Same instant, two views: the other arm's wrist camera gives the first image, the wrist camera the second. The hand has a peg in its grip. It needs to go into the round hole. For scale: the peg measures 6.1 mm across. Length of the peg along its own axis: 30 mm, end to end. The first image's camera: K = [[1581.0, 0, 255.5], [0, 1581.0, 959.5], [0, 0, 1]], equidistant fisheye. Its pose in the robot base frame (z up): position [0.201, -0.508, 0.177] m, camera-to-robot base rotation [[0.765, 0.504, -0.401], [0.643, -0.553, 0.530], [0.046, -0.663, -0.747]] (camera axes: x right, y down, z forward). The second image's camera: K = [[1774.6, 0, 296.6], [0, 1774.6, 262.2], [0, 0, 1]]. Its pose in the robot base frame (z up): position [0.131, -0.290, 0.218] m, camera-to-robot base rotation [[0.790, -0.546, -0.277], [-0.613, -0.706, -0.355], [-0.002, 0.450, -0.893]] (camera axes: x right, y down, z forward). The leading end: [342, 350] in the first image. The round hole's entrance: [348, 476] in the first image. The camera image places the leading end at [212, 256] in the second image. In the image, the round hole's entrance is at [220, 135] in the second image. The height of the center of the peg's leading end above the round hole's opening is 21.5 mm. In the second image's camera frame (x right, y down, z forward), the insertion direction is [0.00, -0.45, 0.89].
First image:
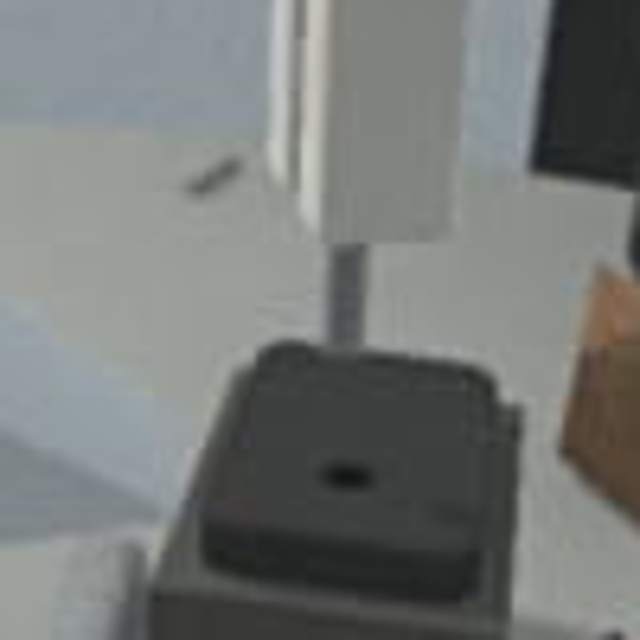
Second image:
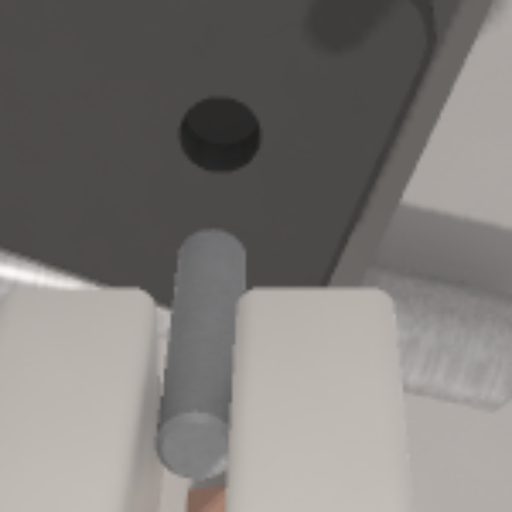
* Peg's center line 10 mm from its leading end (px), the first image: [345, 288]
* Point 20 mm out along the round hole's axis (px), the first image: [360, 358]
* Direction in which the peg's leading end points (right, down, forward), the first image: [-0.02, 0.66, 0.75]
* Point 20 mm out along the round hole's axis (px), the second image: [211, 221]
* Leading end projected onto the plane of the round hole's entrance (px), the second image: [222, 160]
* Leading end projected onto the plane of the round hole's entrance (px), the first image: [331, 478]

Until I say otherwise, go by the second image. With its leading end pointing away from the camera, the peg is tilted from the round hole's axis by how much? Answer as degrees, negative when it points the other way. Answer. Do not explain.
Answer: -2

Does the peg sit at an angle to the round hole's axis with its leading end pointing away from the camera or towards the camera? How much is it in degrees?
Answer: 2° towards

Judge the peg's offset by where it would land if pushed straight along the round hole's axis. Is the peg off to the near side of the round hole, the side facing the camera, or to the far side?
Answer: far

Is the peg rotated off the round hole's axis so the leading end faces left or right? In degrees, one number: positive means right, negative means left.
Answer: 0
